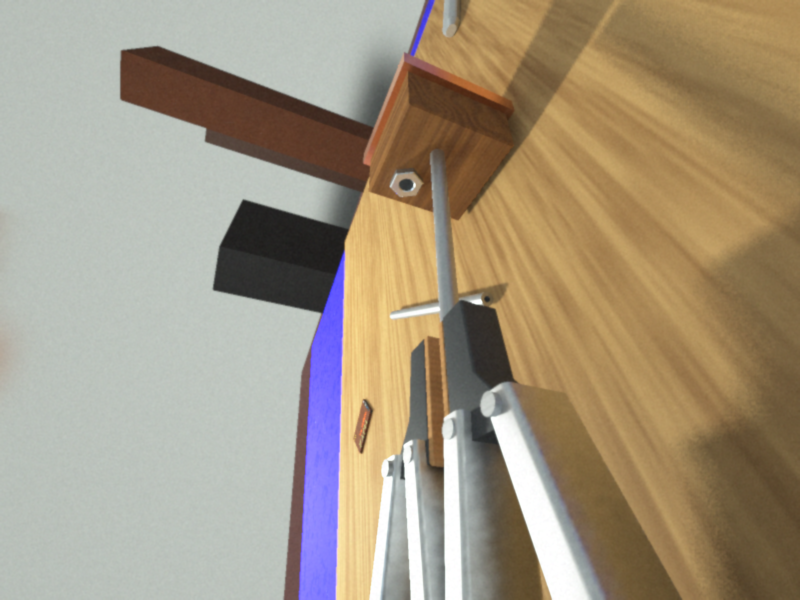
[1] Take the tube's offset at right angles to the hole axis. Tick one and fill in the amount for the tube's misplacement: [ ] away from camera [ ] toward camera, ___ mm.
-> Toward camera, 16.3 mm

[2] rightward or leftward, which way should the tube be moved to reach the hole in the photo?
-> leftward

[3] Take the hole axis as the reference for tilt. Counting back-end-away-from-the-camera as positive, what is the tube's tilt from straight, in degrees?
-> -3.5 degrees
